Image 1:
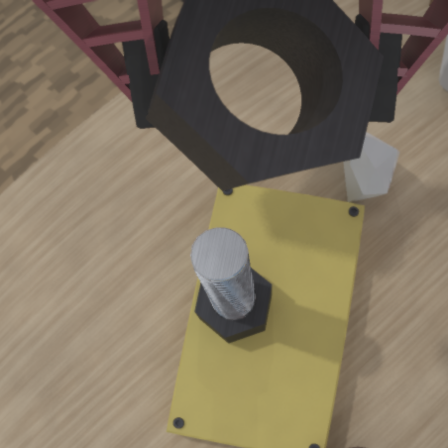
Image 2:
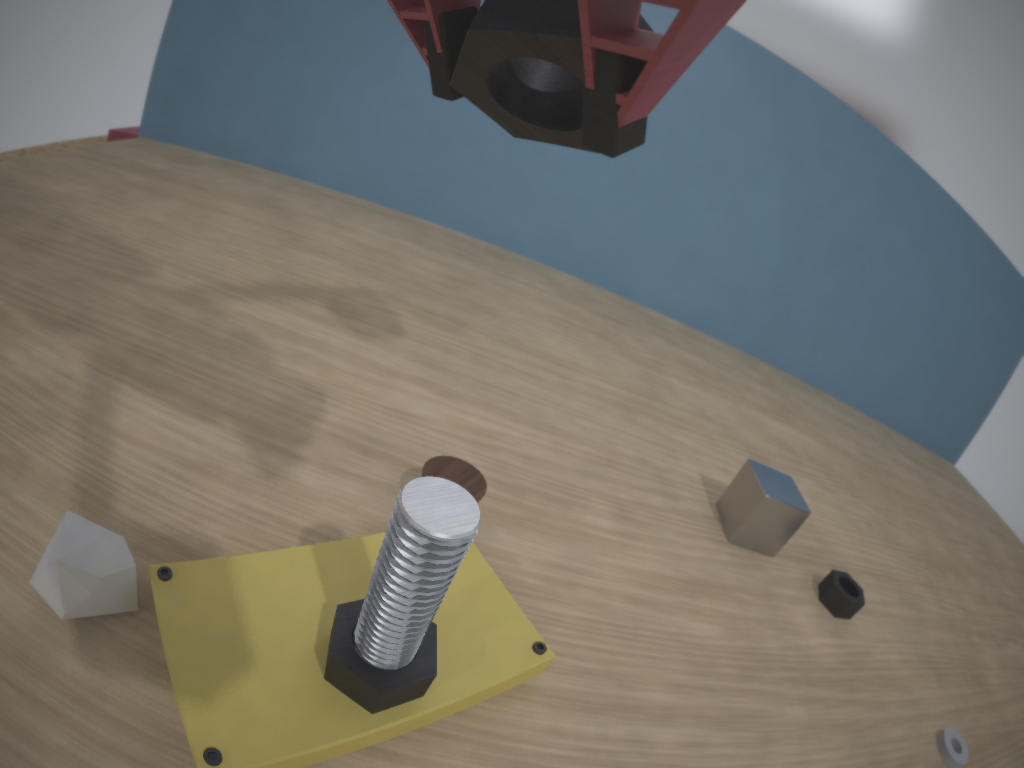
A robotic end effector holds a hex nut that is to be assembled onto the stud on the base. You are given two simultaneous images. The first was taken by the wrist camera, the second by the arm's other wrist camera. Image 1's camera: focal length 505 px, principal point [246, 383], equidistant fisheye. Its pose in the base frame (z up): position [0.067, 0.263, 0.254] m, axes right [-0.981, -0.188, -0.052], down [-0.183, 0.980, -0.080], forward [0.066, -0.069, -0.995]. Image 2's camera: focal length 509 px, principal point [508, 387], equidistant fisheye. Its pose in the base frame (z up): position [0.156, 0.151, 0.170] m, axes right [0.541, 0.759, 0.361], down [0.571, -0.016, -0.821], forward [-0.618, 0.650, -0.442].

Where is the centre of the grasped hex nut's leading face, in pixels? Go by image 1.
[246, 95]
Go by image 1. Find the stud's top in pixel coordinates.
[218, 253]
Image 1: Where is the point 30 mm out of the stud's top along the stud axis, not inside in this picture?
[207, 217]
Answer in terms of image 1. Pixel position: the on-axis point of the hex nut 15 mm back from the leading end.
[274, 72]
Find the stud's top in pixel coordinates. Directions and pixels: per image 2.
[441, 504]
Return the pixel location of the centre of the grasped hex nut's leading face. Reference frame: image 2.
[541, 96]
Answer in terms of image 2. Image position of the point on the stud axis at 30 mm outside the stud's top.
[487, 393]
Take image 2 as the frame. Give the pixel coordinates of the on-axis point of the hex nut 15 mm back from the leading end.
[566, 40]
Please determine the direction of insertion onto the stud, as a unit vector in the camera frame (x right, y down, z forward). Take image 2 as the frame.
[-0.36, 0.82, 0.44]
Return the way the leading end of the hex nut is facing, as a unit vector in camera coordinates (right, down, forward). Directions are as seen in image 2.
[-0.34, 0.94, -0.05]
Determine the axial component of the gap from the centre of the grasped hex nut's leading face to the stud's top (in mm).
84 mm
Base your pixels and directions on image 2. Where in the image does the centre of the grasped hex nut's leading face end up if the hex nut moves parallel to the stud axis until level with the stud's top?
[402, 466]
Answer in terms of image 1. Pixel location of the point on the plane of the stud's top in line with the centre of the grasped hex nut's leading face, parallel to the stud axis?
[260, 249]
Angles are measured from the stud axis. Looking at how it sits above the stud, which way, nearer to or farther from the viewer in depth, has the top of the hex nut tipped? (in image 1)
Toward the viewer
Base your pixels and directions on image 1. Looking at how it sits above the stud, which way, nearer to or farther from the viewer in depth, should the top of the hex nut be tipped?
Away from the viewer
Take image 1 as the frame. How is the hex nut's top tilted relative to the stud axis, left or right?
right
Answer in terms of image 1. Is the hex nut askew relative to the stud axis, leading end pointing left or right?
left
